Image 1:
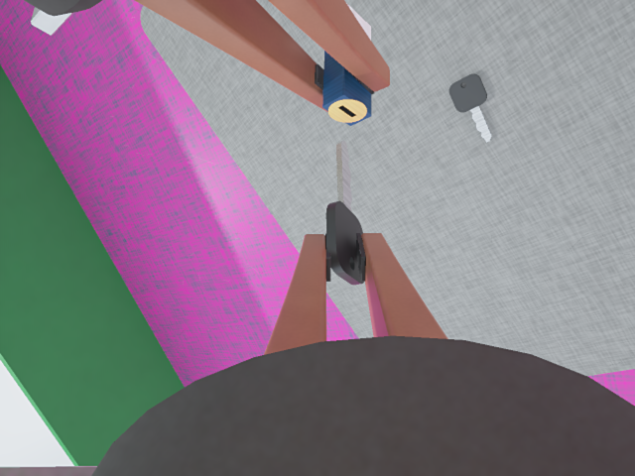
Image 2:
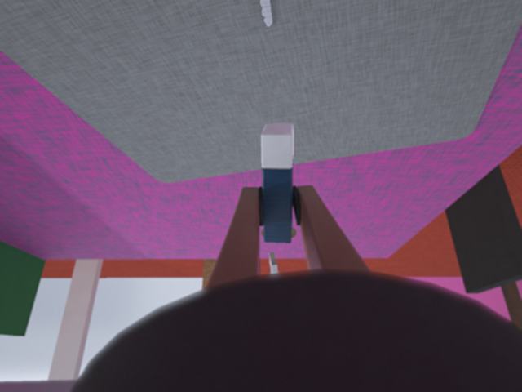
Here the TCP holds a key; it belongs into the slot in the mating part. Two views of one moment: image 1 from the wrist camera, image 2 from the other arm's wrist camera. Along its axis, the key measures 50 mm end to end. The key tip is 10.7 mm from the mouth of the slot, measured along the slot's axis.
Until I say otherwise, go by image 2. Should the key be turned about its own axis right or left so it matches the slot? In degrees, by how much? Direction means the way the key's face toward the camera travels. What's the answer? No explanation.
17 degrees left
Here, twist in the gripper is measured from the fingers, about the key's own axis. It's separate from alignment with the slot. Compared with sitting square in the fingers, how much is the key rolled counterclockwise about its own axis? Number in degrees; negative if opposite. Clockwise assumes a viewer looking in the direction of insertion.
+26
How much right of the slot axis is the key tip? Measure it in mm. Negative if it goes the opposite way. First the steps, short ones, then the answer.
Leading end at (271, 253), slot at (278, 232)
Gap along the axis ≈ 10.7 mm
Pushed straight in, it lands at (271, 230)
Its miss has a component of 7.4 px left
Scale that way ≈ 2.6 px/mm
Offset = 7.4 / 2.6 = 2.8 mm
=> -2.8
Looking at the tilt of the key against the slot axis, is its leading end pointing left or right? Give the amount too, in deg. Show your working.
Leading end at (271, 253)
10 mm back along its center line: (274, 275)
If it were straight, that would be at (272, 274)
The difference has a component of 2.5 px right
At about 2.44 px/mm, that's 2.5 / 2.44 = 1.0 mm
Its rear end leans asin(1.0 / 10) = 6° that way, so its leading end points left
=> 6 degrees left
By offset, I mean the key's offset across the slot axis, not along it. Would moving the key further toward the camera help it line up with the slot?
Yes
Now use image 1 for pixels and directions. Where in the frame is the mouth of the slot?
(347, 111)
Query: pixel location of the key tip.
(343, 142)
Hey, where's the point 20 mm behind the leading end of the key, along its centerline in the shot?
(344, 192)
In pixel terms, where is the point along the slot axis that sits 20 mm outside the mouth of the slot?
(346, 162)
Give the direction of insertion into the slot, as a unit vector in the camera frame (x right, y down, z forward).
[0.03, -0.95, 0.31]
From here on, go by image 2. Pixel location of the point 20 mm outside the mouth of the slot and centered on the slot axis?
(279, 275)
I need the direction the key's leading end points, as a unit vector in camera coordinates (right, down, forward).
[-0.12, -0.93, -0.34]
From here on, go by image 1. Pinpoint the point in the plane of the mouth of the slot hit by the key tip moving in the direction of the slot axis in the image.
(343, 116)
